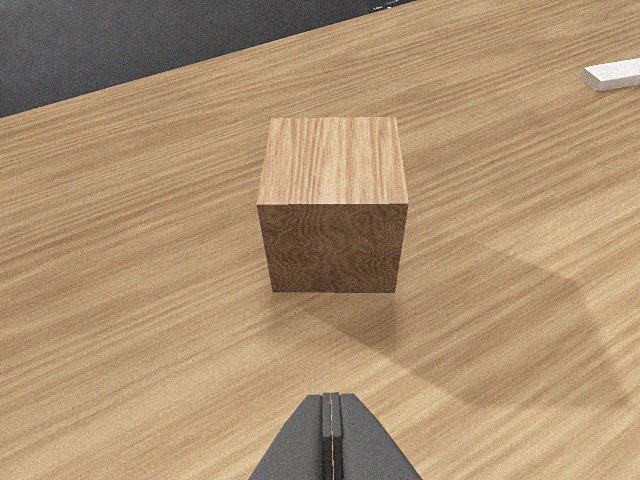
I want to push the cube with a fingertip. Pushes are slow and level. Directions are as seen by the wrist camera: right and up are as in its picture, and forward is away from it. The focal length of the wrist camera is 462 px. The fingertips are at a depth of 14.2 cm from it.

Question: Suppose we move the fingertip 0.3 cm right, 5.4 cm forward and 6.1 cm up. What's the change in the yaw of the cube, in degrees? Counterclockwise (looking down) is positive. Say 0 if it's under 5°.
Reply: 0

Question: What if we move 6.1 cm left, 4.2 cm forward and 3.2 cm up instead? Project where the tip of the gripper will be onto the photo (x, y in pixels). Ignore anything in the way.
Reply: (175, 294)
